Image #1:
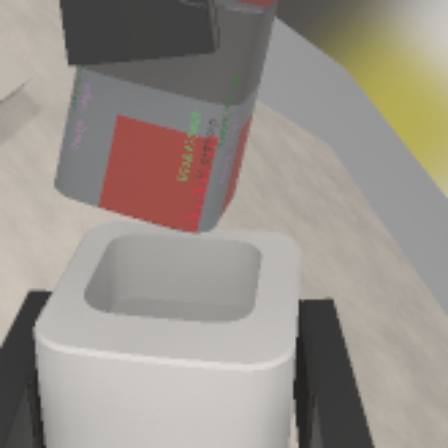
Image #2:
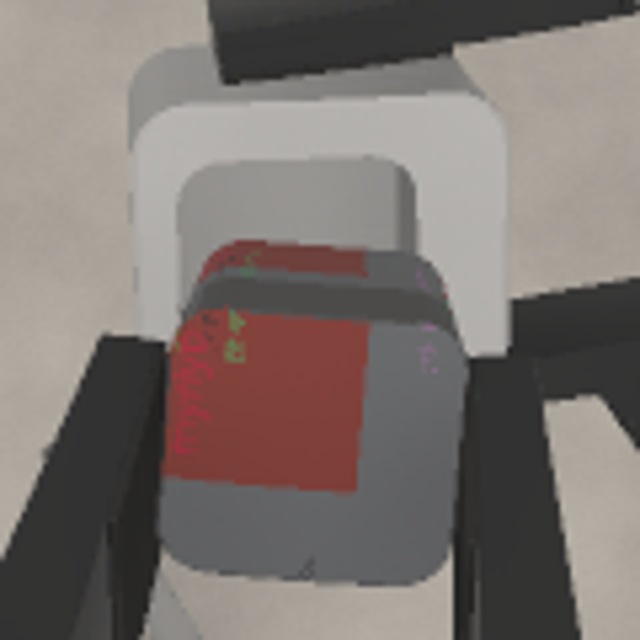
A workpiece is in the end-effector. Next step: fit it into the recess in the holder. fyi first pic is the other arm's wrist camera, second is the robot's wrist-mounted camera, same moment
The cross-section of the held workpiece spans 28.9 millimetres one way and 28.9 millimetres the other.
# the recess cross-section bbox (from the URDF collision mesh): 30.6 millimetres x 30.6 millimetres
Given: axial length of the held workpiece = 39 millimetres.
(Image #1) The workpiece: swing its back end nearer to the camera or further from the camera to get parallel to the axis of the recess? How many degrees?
6 degrees nearer

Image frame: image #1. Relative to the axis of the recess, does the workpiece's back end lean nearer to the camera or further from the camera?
further

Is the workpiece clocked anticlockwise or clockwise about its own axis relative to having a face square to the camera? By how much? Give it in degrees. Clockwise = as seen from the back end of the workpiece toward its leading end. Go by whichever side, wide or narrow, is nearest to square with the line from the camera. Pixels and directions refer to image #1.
12 degrees clockwise

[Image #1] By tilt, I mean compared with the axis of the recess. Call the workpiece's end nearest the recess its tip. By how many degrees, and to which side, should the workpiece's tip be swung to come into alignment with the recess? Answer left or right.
12 degrees, right

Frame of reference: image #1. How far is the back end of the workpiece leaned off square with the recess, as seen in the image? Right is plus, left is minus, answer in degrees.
12°

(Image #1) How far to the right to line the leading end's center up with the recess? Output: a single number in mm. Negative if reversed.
+5.1

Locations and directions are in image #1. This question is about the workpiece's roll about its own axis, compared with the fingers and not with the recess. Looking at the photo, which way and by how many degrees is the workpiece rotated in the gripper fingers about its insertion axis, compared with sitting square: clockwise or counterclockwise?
clockwise, 2°

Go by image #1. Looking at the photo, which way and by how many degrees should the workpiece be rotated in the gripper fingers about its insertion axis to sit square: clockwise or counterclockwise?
counterclockwise, 2°
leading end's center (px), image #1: (147, 191)
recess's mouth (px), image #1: (176, 274)
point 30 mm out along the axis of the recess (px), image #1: (175, 133)
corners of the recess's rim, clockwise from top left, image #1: (114, 231), (263, 241), (252, 325), (75, 309)
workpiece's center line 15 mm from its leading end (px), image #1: (163, 116)
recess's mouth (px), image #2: (298, 268)
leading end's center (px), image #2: (316, 359)
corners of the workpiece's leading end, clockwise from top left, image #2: (204, 235), (448, 253), (429, 476), (186, 458)
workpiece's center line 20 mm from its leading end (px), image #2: (314, 402)
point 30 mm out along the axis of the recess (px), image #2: (328, 361)
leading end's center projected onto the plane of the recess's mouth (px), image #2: (300, 304)
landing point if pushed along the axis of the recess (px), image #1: (149, 272)
